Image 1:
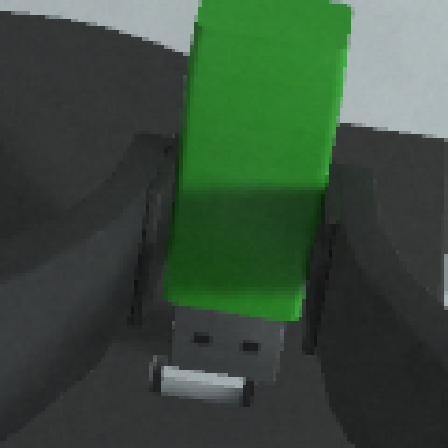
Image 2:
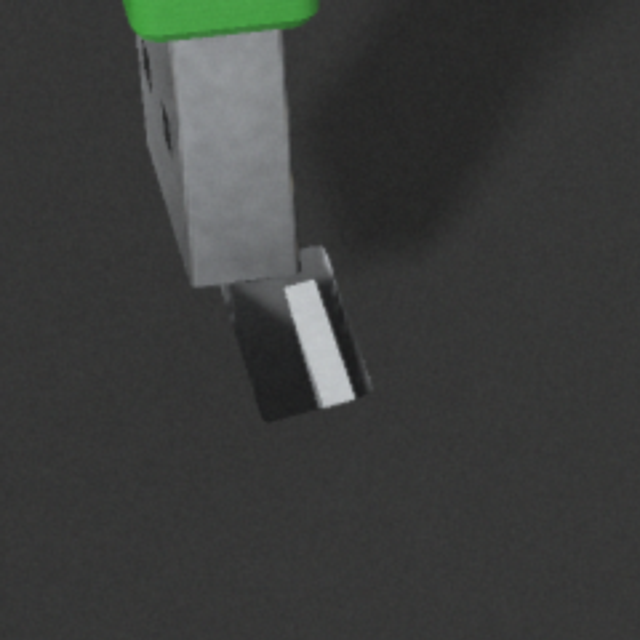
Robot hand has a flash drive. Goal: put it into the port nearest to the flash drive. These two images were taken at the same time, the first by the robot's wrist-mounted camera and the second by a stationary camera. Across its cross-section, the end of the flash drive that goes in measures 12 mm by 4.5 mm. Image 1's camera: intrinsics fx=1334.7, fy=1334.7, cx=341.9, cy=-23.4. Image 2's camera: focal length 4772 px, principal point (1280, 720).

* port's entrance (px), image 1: (202, 380)
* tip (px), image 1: (224, 360)
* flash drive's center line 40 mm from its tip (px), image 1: (264, 90)
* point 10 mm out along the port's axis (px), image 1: (207, 337)
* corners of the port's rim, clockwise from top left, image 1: (154, 354), (257, 370), (251, 407), (146, 391)
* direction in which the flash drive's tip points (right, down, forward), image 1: [-0.15, 0.80, 0.58]
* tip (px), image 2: (223, 210)
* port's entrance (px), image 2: (293, 332)
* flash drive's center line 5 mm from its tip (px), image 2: (214, 105)
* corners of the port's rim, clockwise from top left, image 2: (216, 273), (322, 243), (374, 393), (263, 424)
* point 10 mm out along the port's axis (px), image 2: (237, 138)
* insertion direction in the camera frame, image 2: [0.10, 0.76, 0.65]
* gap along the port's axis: 8 mm
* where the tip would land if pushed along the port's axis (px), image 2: (270, 369)
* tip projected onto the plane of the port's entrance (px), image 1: (219, 394)
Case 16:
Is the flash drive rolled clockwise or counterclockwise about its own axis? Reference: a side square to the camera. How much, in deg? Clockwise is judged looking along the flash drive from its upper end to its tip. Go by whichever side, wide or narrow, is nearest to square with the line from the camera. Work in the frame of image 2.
counterclockwise, 7°
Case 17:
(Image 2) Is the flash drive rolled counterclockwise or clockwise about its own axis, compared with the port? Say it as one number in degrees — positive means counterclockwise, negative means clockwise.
0
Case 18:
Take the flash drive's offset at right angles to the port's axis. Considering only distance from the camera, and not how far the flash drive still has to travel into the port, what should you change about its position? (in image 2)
Move it farther from the camera
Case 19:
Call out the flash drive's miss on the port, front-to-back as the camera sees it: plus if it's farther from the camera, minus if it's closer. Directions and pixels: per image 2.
-2 mm
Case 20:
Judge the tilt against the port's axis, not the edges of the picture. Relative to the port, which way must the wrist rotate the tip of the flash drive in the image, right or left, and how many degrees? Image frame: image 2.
Right, 10 degrees
